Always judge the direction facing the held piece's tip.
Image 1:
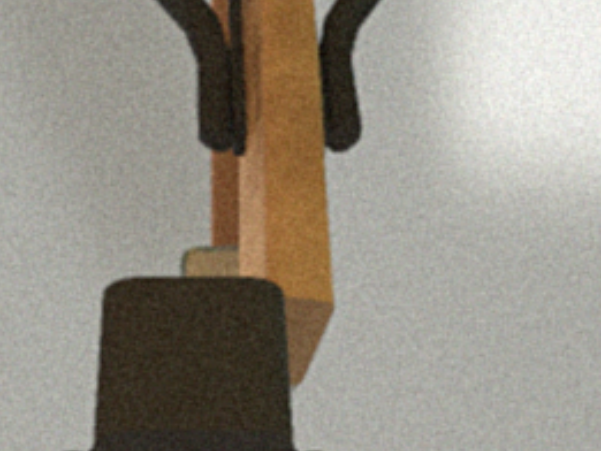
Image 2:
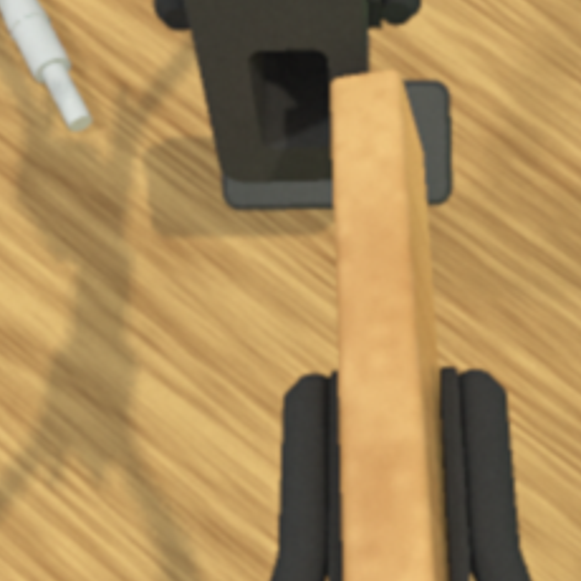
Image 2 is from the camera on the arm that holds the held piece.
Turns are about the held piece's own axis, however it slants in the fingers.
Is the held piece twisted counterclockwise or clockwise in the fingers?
Clockwise
